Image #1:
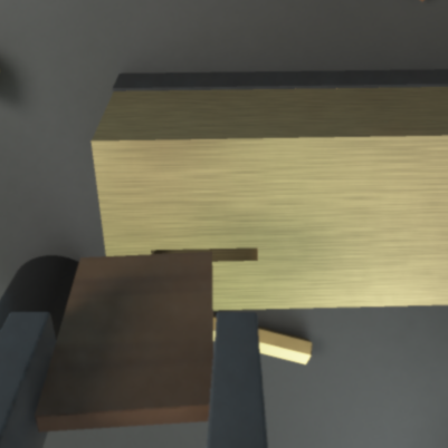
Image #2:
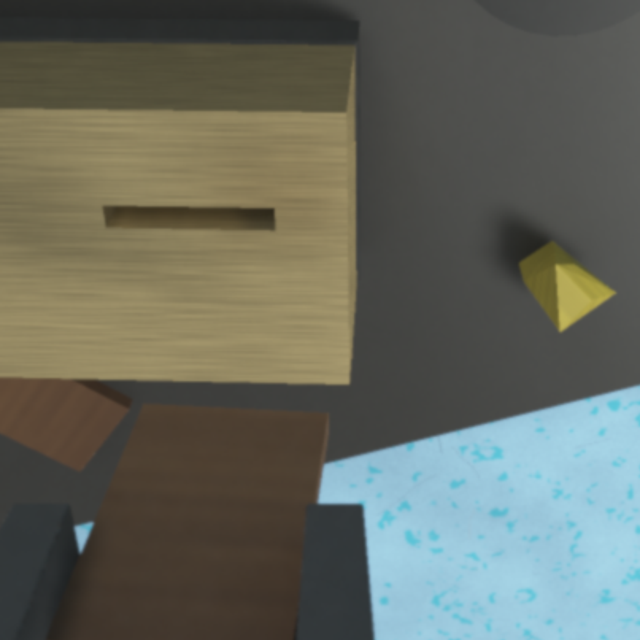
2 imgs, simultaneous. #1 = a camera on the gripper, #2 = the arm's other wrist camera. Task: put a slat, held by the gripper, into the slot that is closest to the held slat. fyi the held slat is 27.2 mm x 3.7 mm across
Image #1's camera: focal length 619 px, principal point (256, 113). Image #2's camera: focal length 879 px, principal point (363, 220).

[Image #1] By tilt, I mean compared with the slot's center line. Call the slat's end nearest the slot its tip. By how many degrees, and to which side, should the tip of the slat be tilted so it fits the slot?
2° to the right
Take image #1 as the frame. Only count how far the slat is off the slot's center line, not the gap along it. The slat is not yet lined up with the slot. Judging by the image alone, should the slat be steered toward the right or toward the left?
Toward the right
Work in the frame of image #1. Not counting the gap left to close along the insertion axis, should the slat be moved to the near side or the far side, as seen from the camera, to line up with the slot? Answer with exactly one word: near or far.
far
